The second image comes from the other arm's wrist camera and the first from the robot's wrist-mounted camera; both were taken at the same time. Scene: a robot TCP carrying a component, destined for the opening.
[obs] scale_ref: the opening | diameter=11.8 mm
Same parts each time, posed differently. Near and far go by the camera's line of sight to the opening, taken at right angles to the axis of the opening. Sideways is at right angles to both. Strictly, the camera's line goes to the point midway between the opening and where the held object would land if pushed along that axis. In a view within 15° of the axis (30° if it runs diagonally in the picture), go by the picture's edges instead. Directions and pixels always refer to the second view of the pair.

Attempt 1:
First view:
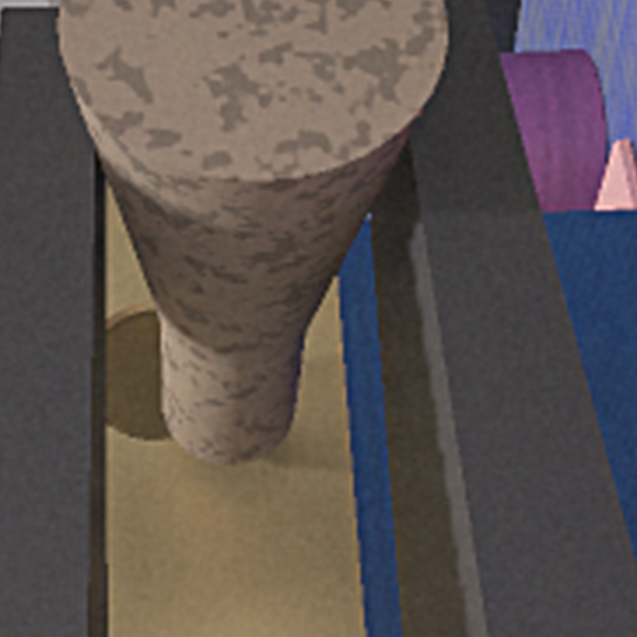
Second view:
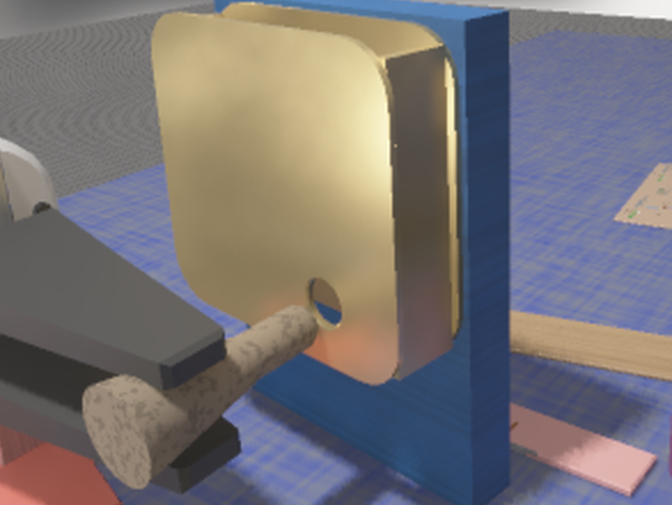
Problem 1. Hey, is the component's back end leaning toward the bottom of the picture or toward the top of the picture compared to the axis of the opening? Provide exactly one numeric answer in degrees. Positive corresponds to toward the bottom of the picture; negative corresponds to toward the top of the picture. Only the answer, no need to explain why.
4

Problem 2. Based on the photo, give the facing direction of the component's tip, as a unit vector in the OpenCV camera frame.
[0.62, -0.29, 0.73]

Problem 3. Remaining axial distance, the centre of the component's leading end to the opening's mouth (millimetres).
2 mm

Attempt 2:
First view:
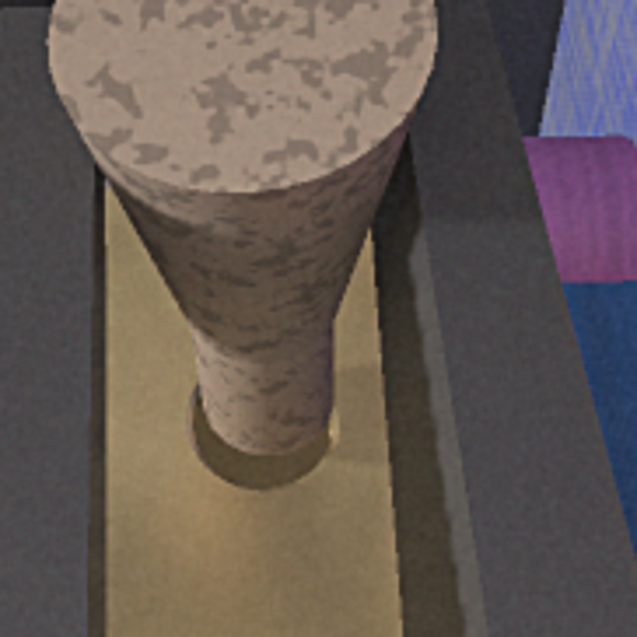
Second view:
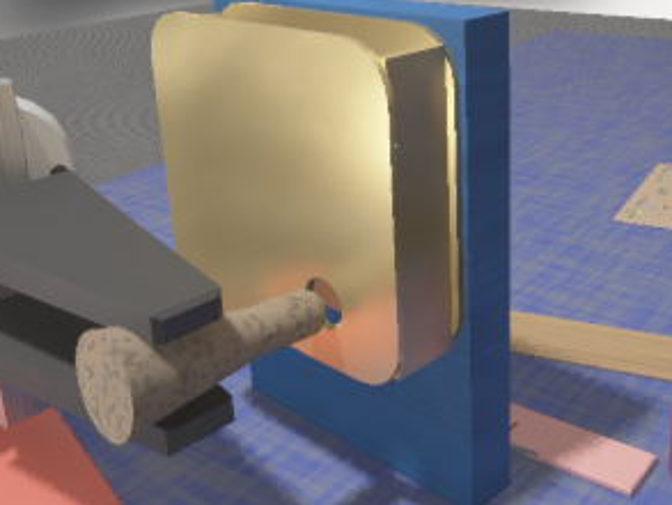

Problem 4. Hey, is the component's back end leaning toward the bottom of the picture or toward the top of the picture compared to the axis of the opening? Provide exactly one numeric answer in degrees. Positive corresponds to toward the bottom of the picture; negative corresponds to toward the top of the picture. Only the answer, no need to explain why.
-5

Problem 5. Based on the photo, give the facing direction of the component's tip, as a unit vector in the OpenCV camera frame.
[0.69, -0.16, 0.71]

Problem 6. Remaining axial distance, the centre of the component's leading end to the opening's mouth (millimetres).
3 mm

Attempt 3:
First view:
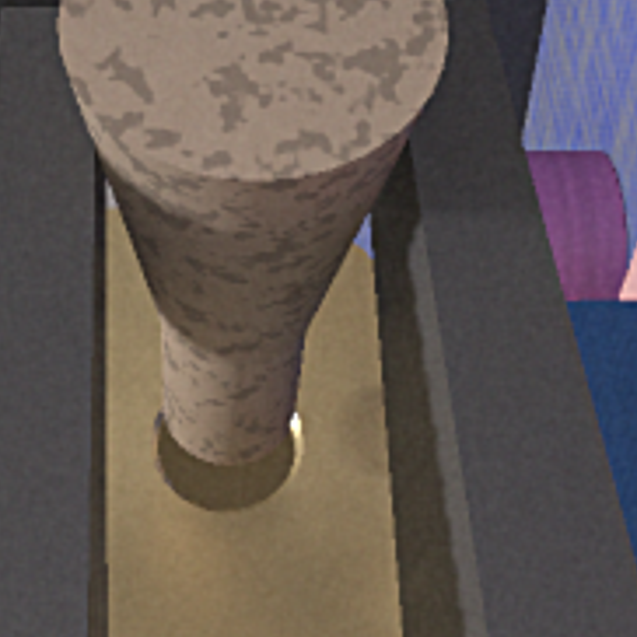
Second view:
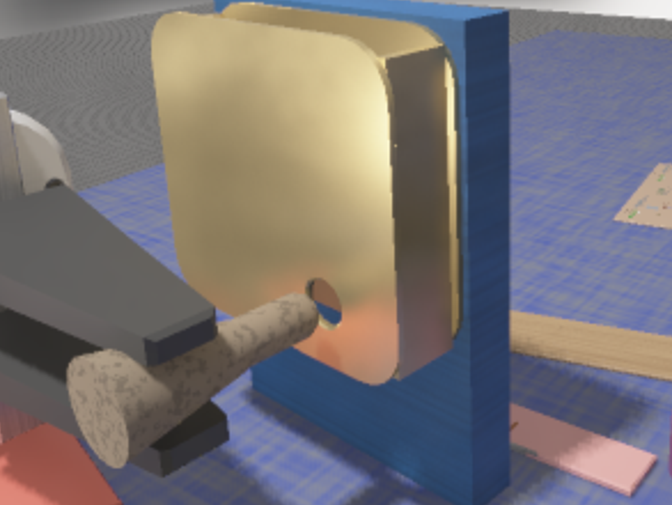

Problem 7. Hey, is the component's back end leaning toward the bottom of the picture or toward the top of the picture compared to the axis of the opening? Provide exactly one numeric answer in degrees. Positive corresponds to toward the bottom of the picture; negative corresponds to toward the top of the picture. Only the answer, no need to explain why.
0

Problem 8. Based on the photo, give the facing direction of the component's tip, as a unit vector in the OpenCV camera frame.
[0.67, -0.24, 0.70]

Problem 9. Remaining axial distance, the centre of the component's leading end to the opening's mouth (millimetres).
5 mm

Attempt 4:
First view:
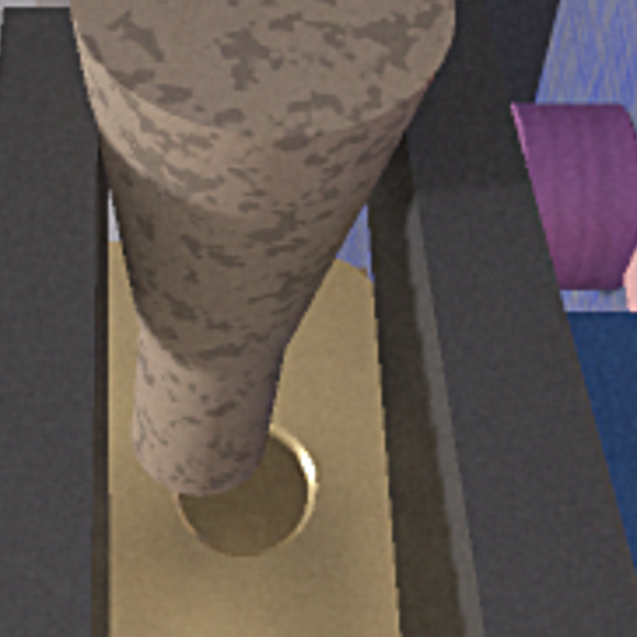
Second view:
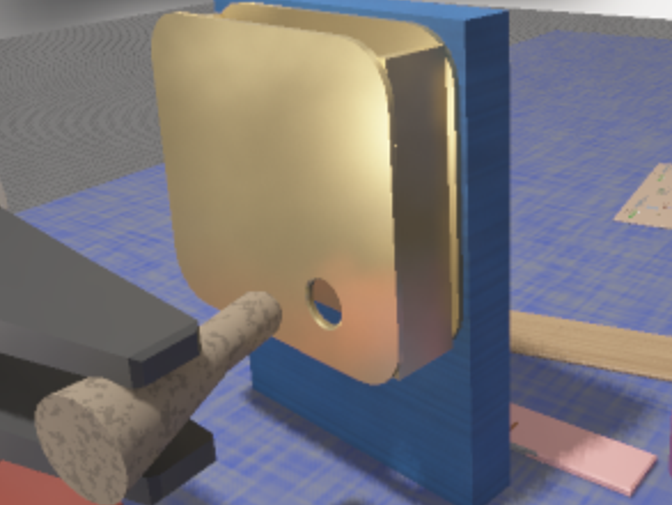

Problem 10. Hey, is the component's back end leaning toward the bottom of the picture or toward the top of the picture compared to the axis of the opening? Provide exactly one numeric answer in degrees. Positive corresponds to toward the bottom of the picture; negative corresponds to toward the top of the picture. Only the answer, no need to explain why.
10

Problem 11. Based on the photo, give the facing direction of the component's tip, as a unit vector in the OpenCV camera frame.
[0.48, -0.33, 0.81]

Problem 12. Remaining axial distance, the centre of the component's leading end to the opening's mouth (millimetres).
15 mm

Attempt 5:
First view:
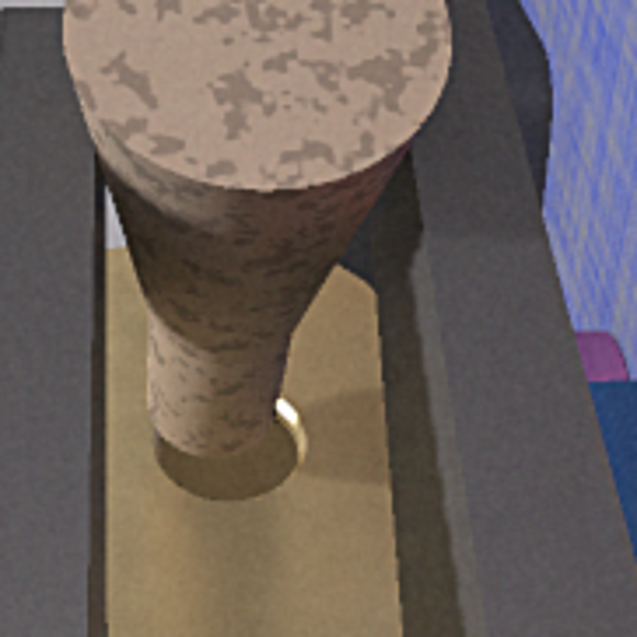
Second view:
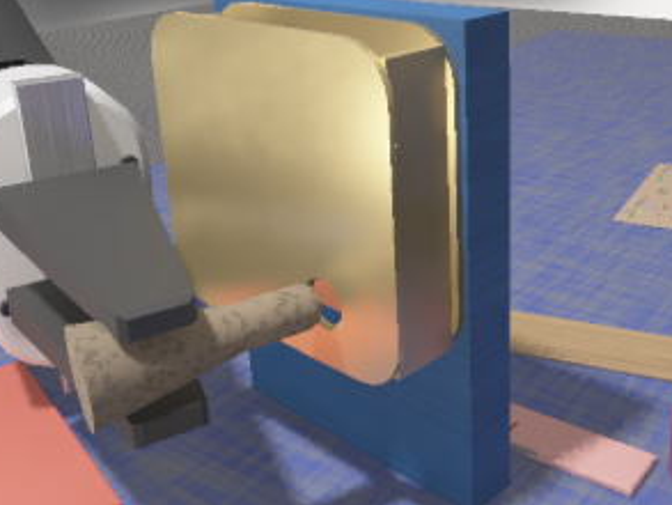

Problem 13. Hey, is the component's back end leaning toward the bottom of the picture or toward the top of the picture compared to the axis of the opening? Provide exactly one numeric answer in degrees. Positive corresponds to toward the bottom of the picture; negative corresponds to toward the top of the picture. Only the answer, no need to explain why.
-7

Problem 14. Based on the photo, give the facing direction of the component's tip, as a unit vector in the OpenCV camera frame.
[0.85, -0.21, 0.48]

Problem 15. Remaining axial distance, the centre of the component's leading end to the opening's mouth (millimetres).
3 mm
